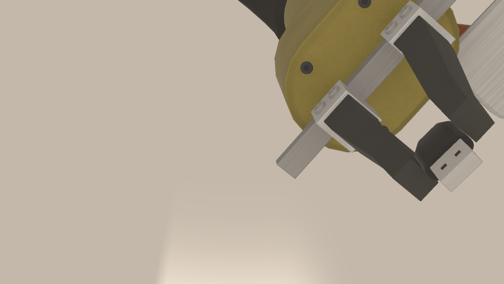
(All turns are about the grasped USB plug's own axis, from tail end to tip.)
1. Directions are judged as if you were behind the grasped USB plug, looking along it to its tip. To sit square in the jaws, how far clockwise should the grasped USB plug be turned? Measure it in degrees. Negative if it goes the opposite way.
3.1
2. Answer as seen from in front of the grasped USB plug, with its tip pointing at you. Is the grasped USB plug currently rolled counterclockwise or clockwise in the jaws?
Clockwise
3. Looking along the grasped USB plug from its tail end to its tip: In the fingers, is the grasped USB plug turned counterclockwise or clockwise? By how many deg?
Counterclockwise, 3.1°
